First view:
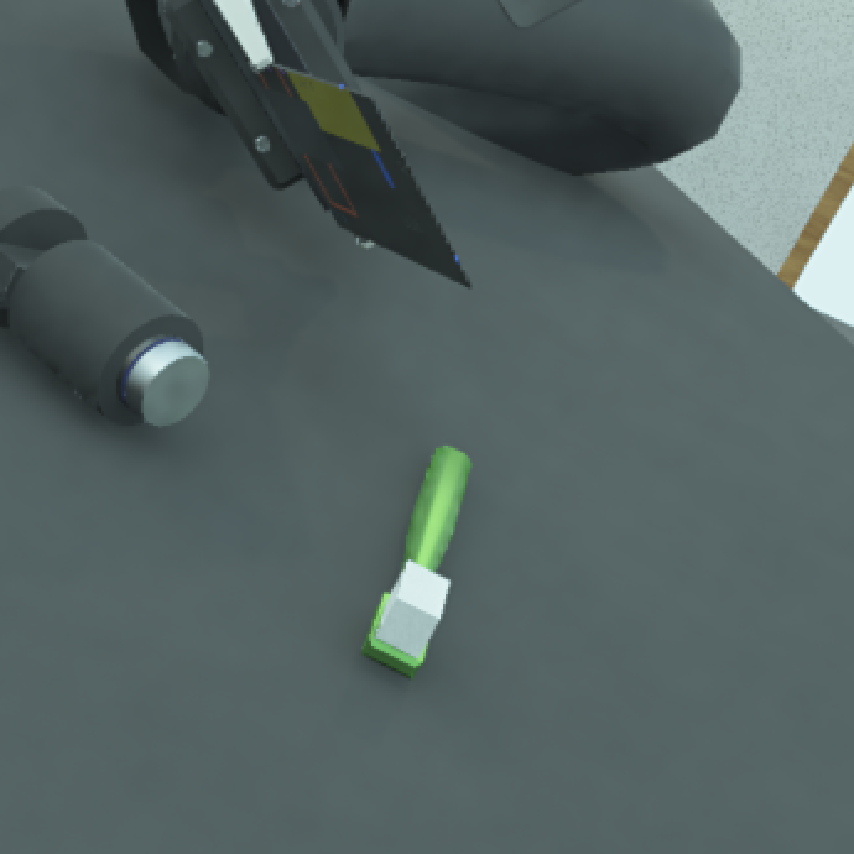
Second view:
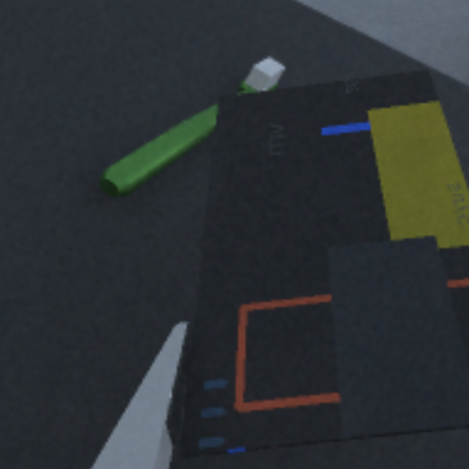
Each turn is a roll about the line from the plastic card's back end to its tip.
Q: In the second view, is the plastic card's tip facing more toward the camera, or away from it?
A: away
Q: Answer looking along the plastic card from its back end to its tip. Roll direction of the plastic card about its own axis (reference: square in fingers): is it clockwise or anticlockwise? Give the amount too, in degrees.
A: anticlockwise, 1.9°
